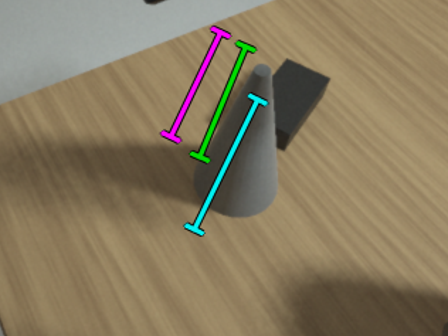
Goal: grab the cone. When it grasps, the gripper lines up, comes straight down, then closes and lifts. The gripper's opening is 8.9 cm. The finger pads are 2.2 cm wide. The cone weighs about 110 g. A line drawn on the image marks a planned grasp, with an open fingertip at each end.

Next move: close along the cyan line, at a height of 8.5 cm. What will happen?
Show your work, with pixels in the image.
Open fingertips: (194, 229) and (257, 99)
Way in: a finger hits the cone at (271, 69).
Answer: A finger hits the cone on the way in.
